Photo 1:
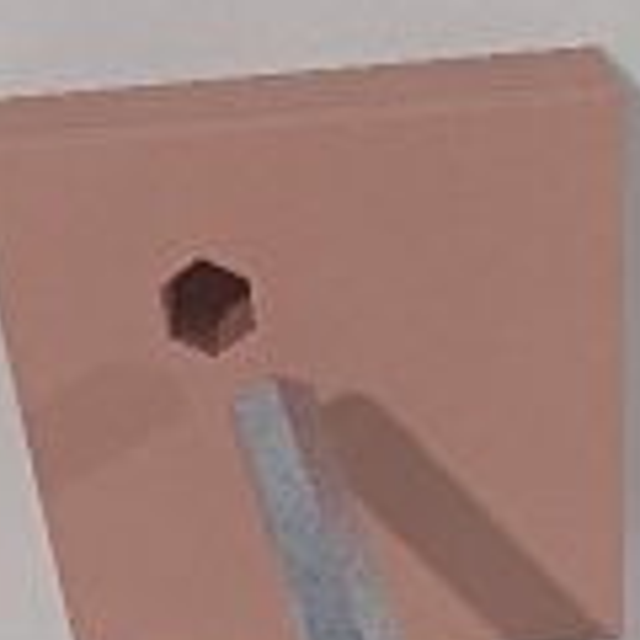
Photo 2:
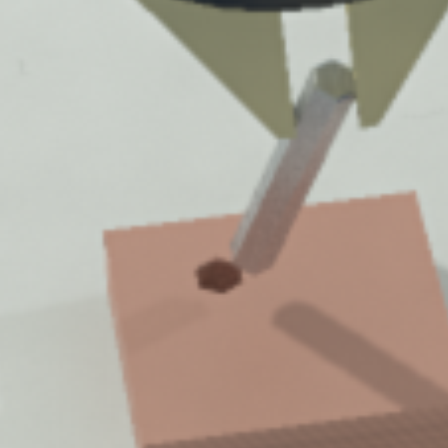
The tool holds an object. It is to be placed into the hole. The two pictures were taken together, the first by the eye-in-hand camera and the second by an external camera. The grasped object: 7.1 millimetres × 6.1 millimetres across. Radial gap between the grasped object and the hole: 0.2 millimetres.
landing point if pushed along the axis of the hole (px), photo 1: (272, 364)
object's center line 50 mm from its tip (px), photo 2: (330, 89)
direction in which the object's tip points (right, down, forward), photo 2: [-0.23, 0.47, 0.85]
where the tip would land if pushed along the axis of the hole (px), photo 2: (252, 293)
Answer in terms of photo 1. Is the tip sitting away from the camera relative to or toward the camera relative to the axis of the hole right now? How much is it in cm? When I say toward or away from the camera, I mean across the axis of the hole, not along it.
away, 0.4 cm
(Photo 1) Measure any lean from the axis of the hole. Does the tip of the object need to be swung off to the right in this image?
Yes.
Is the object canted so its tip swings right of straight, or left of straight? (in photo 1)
Left
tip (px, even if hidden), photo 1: (271, 406)
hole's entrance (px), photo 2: (219, 275)
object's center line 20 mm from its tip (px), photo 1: (340, 610)
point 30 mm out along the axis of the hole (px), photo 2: (212, 123)
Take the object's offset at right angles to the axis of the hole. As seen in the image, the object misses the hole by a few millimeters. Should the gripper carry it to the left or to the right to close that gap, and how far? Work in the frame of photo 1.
To the left, 5 mm
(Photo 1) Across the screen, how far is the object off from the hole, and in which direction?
5 mm to the right
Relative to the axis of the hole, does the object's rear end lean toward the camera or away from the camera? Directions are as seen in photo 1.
away
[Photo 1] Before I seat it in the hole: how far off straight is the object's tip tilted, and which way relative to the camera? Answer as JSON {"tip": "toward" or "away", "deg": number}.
{"tip": "toward", "deg": 18}
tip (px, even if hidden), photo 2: (251, 255)
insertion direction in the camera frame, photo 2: [0.02, 0.74, 0.68]
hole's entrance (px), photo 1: (208, 310)
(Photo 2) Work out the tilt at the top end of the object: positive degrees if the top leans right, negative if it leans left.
+13°
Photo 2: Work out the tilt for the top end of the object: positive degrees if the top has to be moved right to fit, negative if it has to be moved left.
-13°
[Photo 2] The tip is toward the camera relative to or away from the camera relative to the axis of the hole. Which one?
toward
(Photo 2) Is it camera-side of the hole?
Yes.
